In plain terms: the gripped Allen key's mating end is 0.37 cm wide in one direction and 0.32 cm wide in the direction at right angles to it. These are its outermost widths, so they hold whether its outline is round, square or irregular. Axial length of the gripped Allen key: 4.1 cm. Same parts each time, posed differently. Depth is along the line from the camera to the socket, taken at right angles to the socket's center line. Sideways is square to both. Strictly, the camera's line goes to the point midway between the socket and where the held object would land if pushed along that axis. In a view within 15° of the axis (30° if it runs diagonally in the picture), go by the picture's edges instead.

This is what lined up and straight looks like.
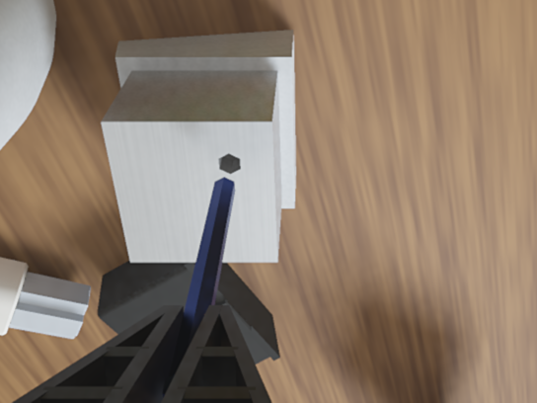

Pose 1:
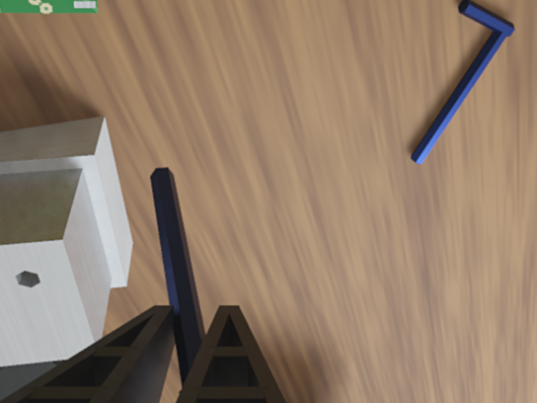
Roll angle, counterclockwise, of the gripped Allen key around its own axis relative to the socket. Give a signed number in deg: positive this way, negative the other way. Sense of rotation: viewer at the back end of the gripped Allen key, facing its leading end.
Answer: 22.5
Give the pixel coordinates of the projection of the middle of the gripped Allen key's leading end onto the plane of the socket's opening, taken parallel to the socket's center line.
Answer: (161, 173)

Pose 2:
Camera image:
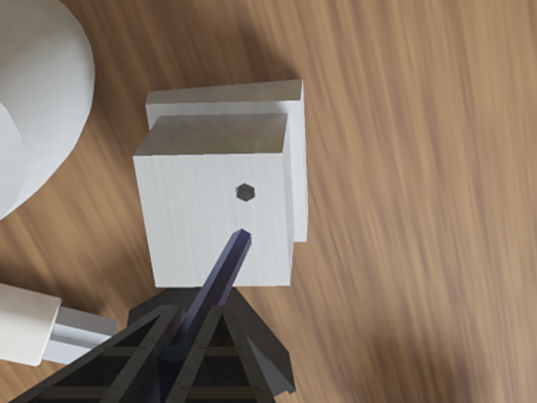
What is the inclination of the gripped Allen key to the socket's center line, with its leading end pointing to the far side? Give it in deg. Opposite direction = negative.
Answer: 12.0
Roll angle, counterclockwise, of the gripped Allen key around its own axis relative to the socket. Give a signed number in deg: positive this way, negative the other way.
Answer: -1.9
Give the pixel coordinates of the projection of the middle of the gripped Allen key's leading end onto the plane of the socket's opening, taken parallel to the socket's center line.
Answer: (252, 192)

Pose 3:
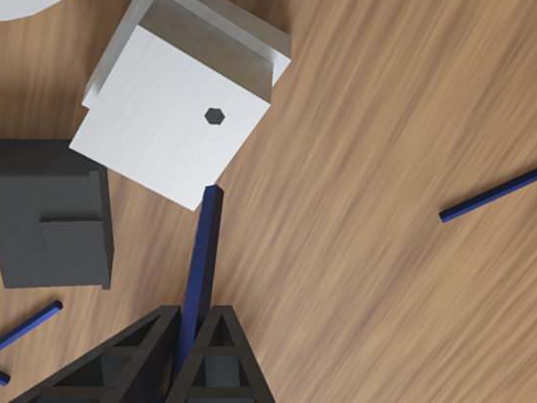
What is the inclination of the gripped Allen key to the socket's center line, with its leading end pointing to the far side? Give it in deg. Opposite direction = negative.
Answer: 2.4
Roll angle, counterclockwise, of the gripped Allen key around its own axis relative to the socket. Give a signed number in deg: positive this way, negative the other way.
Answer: 14.7
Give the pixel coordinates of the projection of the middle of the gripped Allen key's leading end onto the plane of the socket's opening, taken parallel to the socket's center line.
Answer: (227, 125)

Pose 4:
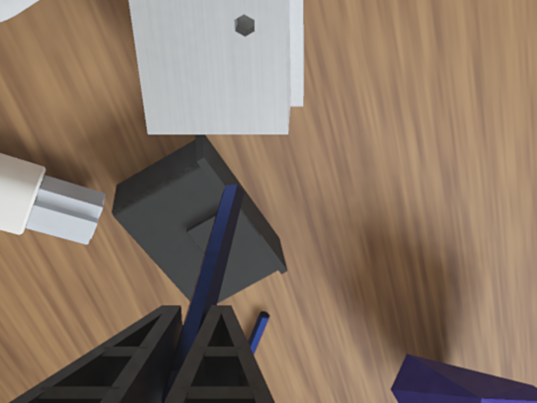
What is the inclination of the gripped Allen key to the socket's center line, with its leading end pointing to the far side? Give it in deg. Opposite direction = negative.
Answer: -1.5
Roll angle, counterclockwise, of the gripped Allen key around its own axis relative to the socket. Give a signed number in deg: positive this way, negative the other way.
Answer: -23.7
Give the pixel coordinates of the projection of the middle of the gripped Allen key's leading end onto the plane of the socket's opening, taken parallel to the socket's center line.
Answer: (247, 126)
